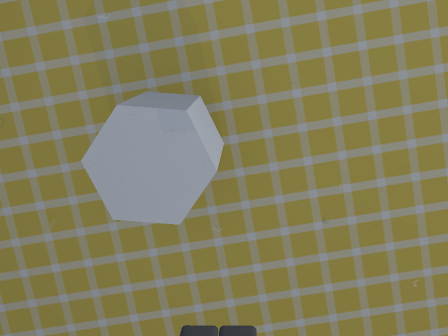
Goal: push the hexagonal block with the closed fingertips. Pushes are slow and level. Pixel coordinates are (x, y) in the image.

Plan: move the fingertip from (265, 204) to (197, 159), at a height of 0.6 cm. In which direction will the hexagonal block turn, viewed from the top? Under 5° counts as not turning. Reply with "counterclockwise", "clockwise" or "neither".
neither
